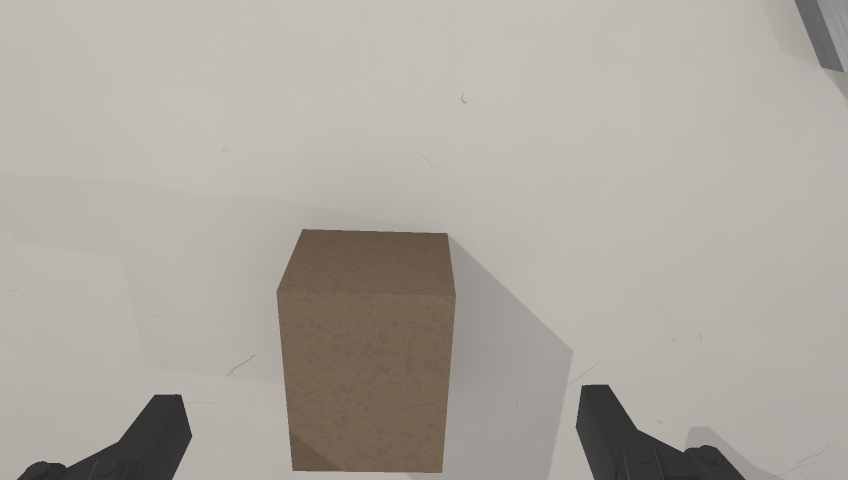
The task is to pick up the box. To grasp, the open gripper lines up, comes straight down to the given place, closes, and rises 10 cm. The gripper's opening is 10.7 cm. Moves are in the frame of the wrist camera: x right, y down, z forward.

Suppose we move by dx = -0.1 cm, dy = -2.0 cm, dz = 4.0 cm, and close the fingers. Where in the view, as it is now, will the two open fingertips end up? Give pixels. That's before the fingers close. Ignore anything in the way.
(234, 321) and (543, 314)

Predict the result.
It's held firmly, and lifts cleanly.

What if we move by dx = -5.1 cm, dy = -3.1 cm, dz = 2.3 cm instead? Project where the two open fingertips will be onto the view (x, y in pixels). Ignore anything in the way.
(54, 293) and (395, 286)

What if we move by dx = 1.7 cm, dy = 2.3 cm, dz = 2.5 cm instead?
(274, 462) and (609, 453)
